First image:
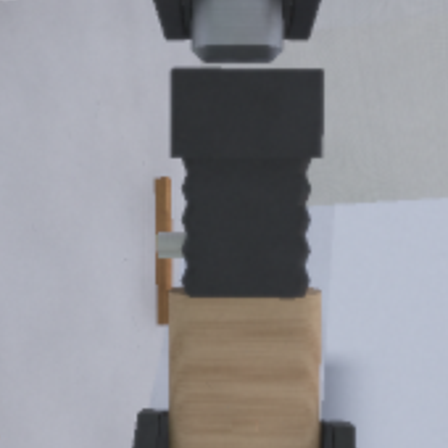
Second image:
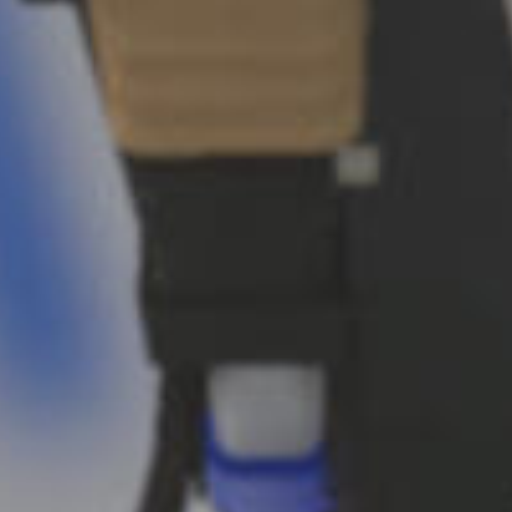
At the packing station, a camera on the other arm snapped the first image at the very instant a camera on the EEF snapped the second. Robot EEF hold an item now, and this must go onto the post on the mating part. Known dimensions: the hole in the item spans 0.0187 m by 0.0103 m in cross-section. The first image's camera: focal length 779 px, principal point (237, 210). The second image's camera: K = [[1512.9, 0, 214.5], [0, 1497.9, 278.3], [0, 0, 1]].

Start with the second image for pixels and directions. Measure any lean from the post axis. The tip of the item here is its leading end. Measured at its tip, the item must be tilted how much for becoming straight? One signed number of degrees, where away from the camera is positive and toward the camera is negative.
+6°
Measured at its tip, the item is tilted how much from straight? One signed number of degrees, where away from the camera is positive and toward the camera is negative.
-6°
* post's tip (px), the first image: (237, 60)
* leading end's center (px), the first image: (246, 73)
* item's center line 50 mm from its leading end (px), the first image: (245, 320)
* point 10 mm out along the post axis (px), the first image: (237, 110)
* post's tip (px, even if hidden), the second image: (260, 317)
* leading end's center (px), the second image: (247, 309)
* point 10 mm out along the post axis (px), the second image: (258, 286)
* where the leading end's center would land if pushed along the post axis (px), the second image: (247, 316)
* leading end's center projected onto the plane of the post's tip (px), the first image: (246, 60)
